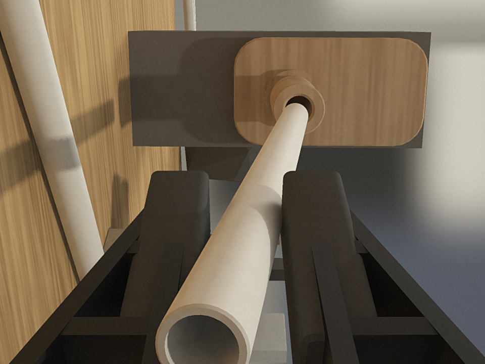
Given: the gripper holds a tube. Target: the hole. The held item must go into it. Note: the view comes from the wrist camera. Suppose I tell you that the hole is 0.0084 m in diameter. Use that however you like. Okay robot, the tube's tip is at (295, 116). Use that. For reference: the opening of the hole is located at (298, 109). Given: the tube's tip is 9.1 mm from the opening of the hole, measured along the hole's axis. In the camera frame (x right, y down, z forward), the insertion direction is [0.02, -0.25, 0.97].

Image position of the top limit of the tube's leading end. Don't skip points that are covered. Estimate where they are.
(295, 103)
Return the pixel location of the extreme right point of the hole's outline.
(312, 109)
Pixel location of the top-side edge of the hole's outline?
(299, 95)
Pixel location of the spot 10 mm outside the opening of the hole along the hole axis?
(301, 114)
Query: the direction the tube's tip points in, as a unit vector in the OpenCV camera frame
[0.14, -0.24, 0.96]
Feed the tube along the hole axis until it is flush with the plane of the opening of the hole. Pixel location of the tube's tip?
(293, 111)
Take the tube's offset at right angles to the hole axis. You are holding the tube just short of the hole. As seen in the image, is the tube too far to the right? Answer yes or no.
No
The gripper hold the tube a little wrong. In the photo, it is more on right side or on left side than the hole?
Left side
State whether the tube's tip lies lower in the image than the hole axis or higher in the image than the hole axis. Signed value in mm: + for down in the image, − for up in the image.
1
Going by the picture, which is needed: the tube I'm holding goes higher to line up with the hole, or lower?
higher
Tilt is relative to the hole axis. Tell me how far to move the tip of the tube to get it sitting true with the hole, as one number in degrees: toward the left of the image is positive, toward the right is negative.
7°
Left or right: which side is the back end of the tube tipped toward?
Left
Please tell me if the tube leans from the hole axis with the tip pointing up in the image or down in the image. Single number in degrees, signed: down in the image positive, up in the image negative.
0
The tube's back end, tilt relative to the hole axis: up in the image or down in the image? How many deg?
0 degrees
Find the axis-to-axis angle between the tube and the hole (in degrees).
7 degrees
